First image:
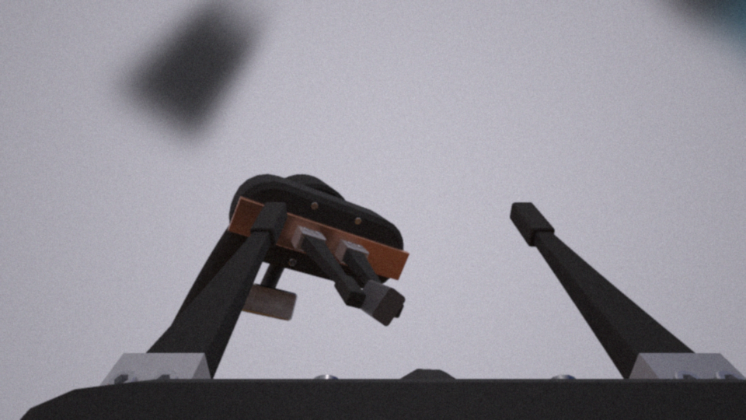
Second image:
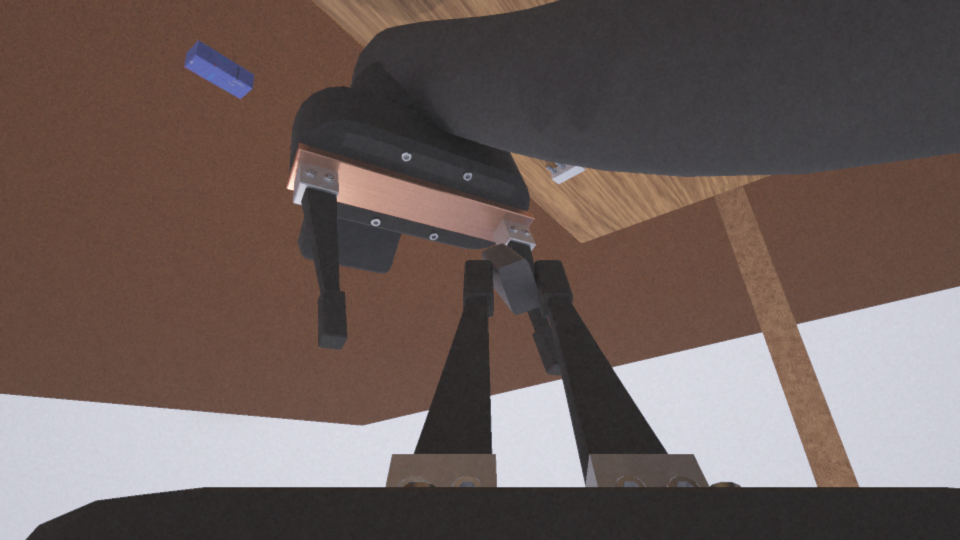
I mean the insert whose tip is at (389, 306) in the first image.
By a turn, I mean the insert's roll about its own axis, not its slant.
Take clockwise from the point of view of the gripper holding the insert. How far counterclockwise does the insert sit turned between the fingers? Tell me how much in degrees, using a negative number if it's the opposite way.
20
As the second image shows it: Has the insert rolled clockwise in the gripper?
No
